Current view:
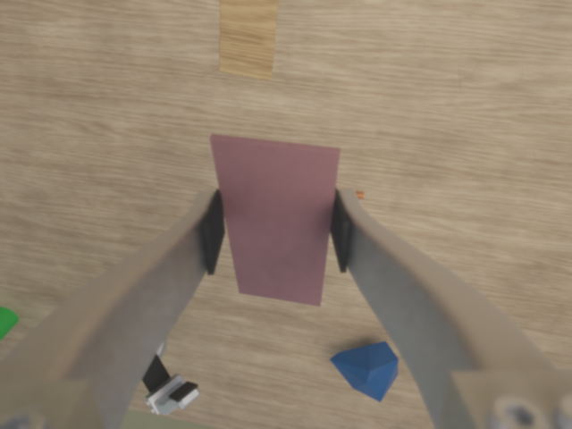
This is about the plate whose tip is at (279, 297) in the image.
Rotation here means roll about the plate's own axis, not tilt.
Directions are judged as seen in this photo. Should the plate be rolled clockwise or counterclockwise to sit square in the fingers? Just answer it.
counterclockwise
